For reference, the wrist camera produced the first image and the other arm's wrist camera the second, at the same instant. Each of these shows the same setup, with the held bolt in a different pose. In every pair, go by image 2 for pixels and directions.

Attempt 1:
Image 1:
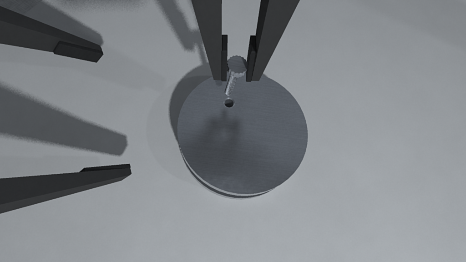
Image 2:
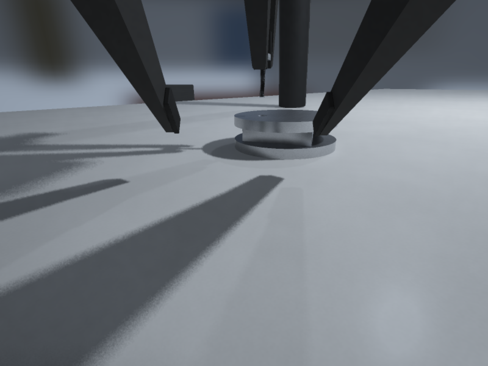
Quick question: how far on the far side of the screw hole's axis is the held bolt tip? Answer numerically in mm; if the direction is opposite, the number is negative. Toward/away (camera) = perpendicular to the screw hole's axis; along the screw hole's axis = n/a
-1.8
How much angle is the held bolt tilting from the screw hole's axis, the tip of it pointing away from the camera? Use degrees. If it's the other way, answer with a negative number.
-4
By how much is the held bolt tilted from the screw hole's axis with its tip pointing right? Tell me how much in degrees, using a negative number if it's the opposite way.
-2
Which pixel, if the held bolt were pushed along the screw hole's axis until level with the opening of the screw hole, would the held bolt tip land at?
(261, 115)

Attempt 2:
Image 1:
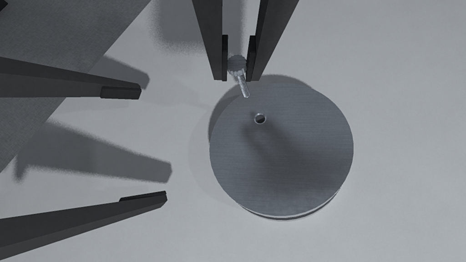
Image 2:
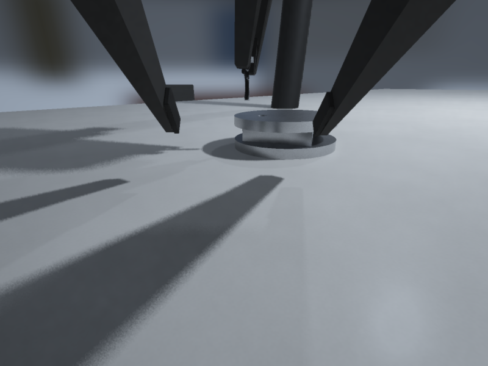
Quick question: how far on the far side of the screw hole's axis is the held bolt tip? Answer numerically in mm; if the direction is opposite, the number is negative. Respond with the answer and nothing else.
-3.0
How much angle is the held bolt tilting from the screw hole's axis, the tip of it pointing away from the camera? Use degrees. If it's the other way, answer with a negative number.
0
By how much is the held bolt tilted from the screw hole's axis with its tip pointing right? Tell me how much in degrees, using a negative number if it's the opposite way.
0
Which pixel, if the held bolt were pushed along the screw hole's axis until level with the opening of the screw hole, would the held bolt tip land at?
(247, 116)

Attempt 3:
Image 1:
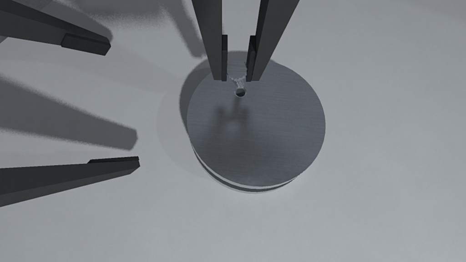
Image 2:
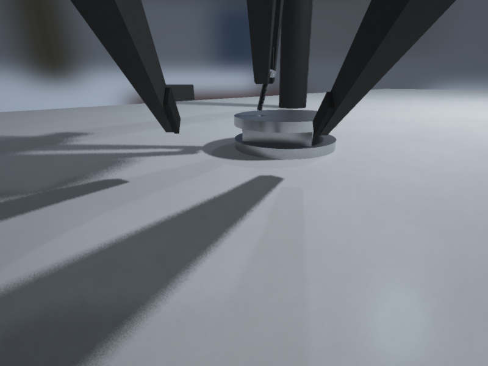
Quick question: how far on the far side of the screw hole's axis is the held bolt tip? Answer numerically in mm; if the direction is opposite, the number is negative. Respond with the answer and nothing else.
+0.4
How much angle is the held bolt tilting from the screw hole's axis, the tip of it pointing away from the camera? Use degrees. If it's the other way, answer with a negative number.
+11
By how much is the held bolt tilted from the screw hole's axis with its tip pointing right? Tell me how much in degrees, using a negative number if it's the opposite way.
-13
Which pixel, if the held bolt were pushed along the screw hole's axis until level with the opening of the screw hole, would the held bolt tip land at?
(259, 115)

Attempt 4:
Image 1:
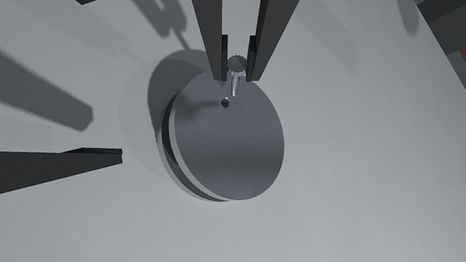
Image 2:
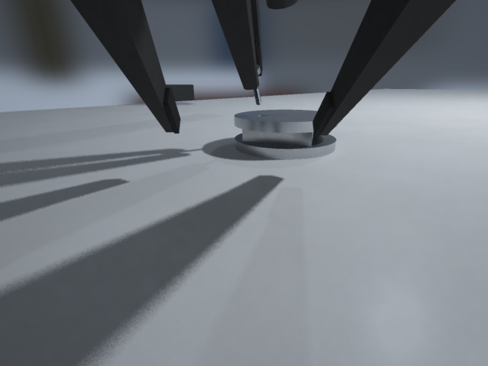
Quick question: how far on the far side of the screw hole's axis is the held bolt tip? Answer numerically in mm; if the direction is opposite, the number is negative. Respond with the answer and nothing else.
+0.7
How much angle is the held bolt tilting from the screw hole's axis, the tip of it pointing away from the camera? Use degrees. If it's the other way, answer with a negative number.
+32
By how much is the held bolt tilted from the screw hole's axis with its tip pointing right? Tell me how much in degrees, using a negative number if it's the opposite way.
+9
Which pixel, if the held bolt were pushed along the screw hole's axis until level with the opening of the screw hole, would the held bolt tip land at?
(258, 115)
